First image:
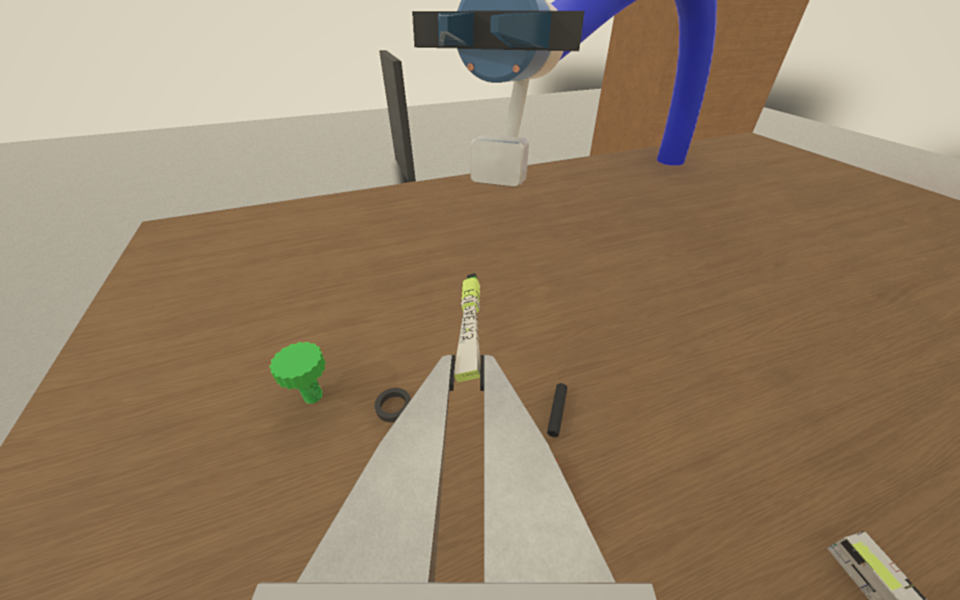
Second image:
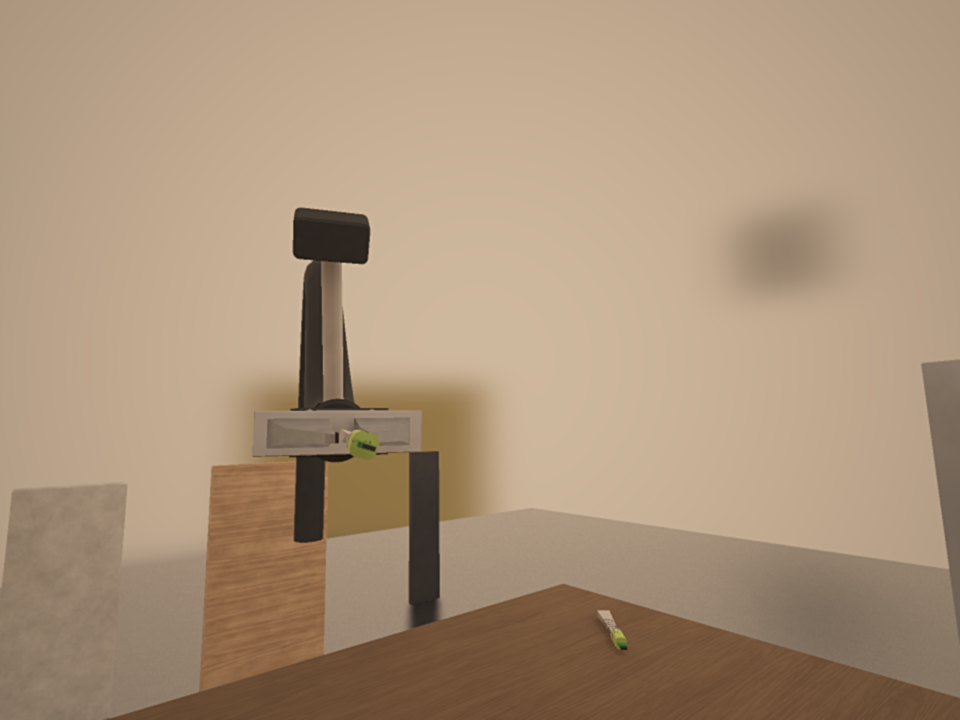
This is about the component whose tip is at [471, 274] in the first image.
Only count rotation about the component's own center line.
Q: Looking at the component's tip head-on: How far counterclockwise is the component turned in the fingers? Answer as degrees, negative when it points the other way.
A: -18
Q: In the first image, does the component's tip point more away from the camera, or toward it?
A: Away
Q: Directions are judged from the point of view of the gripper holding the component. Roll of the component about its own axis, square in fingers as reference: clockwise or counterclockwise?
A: Counterclockwise
